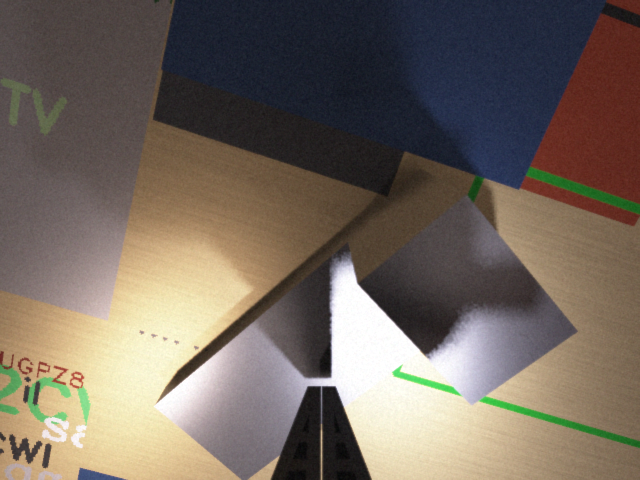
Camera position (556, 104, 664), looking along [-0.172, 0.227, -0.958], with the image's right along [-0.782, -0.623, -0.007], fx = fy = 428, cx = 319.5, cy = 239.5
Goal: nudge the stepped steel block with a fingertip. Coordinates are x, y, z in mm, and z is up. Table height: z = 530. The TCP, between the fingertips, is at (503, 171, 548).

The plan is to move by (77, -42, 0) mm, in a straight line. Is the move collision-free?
Yes

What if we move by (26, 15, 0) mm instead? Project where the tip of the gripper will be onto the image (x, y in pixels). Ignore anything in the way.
(228, 382)

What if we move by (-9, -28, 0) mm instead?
(400, 348)

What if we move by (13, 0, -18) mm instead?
(294, 343)

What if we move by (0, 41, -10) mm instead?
(251, 452)

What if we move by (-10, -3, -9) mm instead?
(349, 387)
